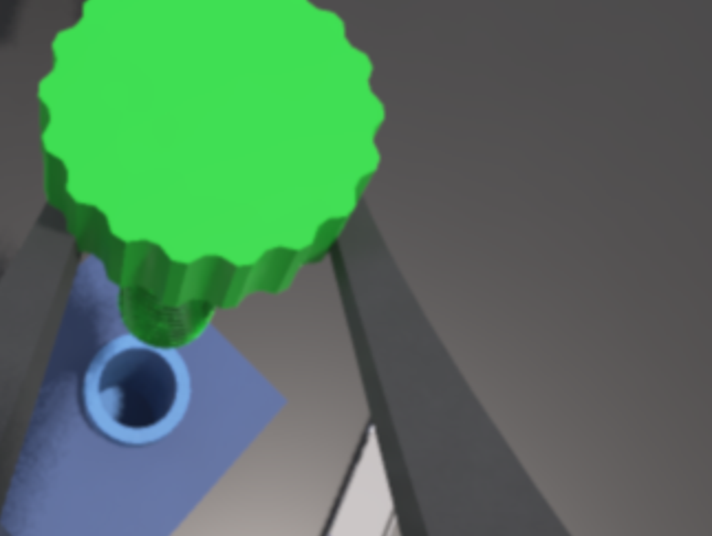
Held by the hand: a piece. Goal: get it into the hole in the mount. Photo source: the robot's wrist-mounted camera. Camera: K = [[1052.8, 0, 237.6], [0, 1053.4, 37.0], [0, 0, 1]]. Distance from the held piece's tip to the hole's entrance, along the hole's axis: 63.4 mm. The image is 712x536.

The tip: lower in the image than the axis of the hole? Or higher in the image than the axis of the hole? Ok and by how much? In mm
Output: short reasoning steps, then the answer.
Tip at [165, 303], hole at [138, 387]
Gap along the axis ≈ 63.4 mm
Pushed straight in, it lands at [132, 372]
Its miss has a component of 14.0 px toward the top of the picture
Scale that way ≈ 4.01 px/mm
Offset = 14.0 / 4.01 = 3.5 mm
Answer: higher, 3.5 mm

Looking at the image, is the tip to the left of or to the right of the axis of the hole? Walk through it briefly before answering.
Tip at [165, 303], hole at [138, 387]
Gap along the axis ≈ 63.4 mm
Pushed straight in, it lands at [132, 372]
Its miss has a component of 6.0 px to the left
Scale that way ≈ 3.89 px/mm
Offset = 6.0 / 3.89 = 1.5 mm
Answer: left

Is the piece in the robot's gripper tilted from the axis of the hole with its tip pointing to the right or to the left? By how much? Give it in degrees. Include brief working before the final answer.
Tip at [165, 303]
50 mm back along its center line: [189, 204]
If it were straight, that would be at [205, 218]
The difference has a component of 16.3 px to the left
At about 5.95 px/mm, that's 16.3 / 5.95 = 2.7 mm
Its rear end leans asin(2.7 / 50) = 3° that way, so its tip points to the right
Answer: right, 3°

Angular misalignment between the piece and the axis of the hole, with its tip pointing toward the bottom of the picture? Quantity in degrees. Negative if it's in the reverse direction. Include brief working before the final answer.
Tip at [165, 303]
50 mm back along its center line: [189, 204]
If it were straight, that would be at [205, 218]
The difference has a component of 12.9 px toward the top of the picture
At about 5.69 px/mm, that's 12.9 / 5.69 = 2.3 mm
Its rear end leans asin(2.3 / 50) = 3° that way, so its tip points toward the bottom of the picture
Answer: 3
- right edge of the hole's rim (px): [177, 388]
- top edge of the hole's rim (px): [139, 347]
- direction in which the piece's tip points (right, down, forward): [-0.14, 0.54, 0.83]
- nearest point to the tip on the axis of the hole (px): [172, 320]
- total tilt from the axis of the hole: 4°
